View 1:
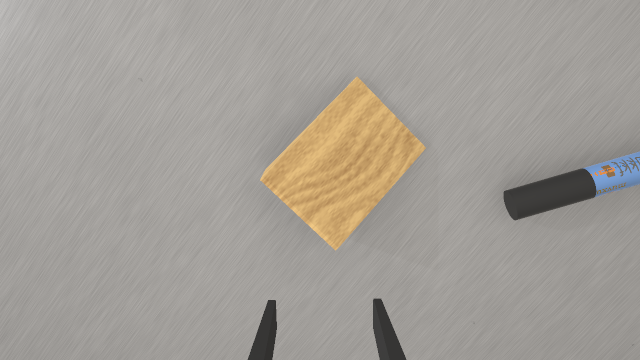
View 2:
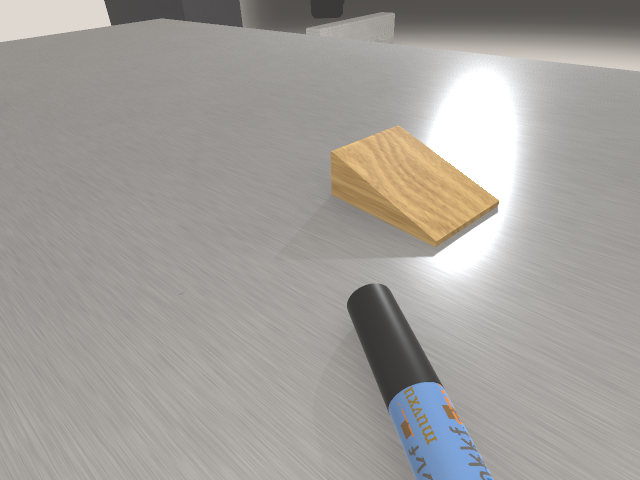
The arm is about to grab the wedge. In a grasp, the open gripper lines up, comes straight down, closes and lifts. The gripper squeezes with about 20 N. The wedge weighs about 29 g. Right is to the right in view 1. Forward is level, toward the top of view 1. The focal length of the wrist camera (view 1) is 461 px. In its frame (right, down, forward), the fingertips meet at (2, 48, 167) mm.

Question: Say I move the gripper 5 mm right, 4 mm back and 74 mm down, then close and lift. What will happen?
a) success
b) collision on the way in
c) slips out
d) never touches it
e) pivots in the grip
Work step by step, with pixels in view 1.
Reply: Open fingertips: (297, 247) and (364, 246)
Their height above the table: 11 mm
Way in: clear.
The fingers overlap it by 13 mm from their tips.
They meet a corner or a slope.
That's too steep for friction to hold.
Answer: c

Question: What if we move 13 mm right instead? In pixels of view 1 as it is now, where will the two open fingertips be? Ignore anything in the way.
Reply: (313, 313) and (410, 311)

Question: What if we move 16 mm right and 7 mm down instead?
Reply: (320, 303) and (412, 302)

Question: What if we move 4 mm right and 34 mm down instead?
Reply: (291, 273) and (371, 271)

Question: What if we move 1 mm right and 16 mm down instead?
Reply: (282, 293) and (370, 291)

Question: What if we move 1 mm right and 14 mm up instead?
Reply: (276, 335) and (381, 333)
